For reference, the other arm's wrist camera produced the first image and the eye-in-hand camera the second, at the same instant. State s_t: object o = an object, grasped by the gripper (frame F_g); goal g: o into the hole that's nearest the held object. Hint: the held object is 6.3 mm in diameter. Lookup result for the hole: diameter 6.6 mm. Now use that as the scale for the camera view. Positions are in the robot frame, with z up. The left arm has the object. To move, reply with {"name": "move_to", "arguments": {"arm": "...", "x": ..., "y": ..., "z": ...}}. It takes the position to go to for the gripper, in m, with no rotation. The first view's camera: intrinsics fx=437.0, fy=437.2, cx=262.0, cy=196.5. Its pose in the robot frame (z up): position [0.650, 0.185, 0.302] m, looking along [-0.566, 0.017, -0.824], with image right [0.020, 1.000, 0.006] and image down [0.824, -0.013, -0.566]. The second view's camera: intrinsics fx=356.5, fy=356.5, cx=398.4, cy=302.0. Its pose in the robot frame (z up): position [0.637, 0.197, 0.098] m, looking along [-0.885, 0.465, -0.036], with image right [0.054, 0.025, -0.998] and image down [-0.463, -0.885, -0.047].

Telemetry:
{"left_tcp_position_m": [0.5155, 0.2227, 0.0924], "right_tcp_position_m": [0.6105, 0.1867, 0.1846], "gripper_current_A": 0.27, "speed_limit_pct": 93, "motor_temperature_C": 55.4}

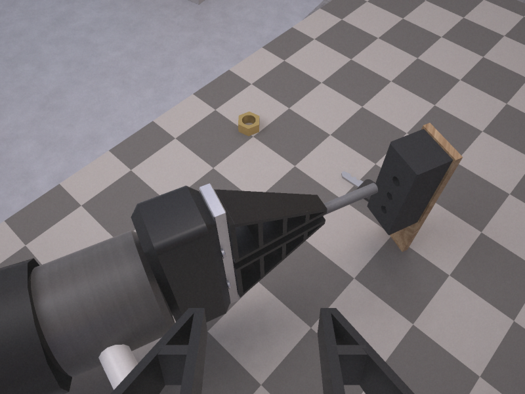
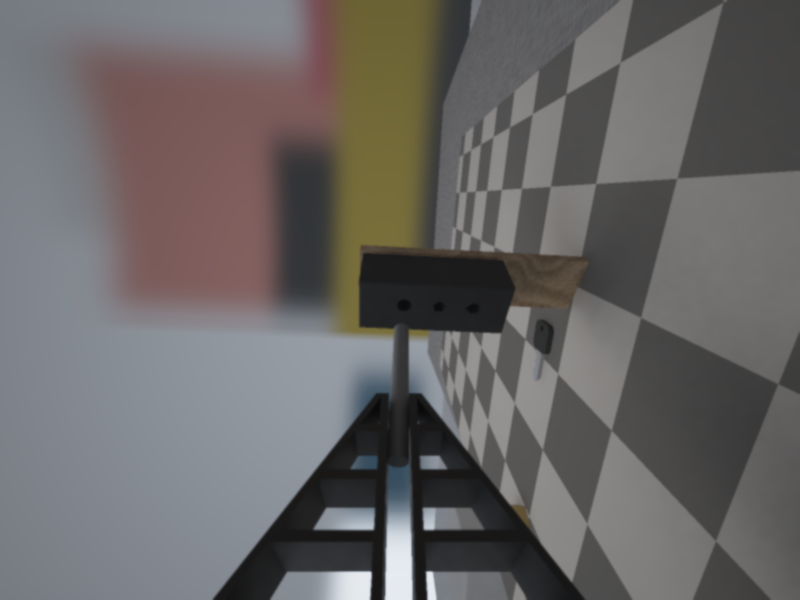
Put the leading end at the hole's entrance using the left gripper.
{"name": "move_to", "arguments": {"arm": "left", "x": 0.5101, "y": 0.2368, "z": 0.0912}}
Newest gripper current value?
0.27 A
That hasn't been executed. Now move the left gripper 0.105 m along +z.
{"name": "move_to", "arguments": {"arm": "left", "x": 0.5155, "y": 0.2227, "z": 0.1974}}
